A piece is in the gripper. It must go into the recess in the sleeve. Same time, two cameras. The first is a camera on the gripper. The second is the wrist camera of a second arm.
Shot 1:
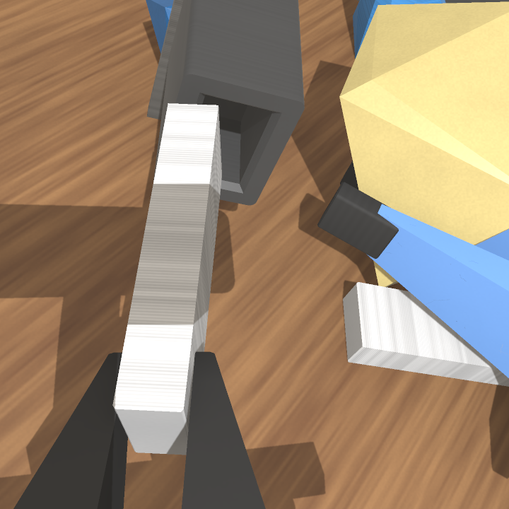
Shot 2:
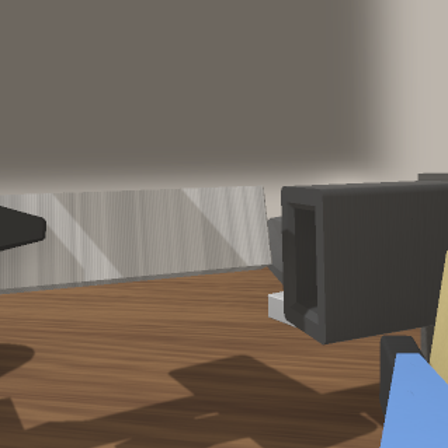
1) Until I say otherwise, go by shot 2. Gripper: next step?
Tilt the piece's back end 2° toward the camera, pivoting on its leading end. Turn it 17° clockwise, as seen from its back end. Move the piece 10.0 mm down in the image and 7.2 mm toward the camera. Then push it straight in.
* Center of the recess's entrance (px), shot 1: [223, 147]
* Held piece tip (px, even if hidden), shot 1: [196, 140]
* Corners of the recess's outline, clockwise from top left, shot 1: [205, 99], [273, 116], [239, 188], [179, 175]
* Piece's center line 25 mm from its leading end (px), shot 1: [185, 224]
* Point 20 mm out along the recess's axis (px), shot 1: [220, 209]
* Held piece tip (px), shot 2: [263, 227]
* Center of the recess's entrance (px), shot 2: [301, 259]
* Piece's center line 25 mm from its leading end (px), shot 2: [174, 233]
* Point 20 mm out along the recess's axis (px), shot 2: [232, 266]
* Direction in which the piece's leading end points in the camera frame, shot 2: [0.93, -0.03, 0.38]
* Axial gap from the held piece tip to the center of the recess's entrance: 8.2 mm
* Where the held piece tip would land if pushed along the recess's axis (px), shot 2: [289, 226]
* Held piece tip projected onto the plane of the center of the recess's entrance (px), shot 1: [198, 115]
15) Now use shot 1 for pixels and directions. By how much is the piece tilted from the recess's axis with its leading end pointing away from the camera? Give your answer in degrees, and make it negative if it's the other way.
1
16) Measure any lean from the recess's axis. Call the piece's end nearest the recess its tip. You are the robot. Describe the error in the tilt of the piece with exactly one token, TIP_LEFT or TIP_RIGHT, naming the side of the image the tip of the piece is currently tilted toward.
TIP_RIGHT
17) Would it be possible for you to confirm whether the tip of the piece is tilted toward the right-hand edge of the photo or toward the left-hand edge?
It is tilted toward the right-hand edge.
